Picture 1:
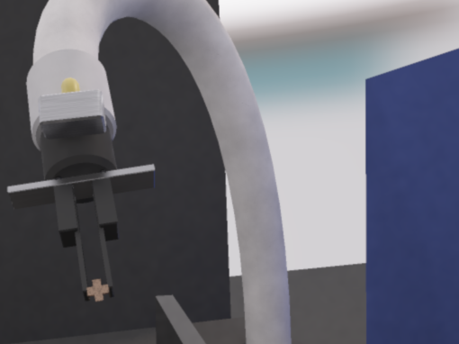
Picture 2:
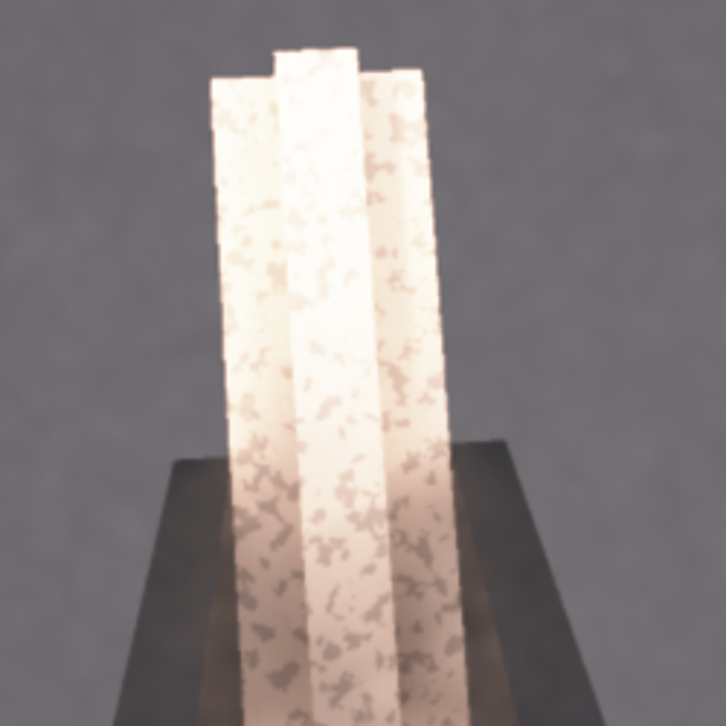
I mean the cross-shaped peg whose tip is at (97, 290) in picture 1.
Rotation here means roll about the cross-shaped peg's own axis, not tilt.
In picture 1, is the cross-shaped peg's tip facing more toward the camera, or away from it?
Toward

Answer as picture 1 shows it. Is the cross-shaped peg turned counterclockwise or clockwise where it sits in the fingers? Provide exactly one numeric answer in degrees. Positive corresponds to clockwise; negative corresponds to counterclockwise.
0
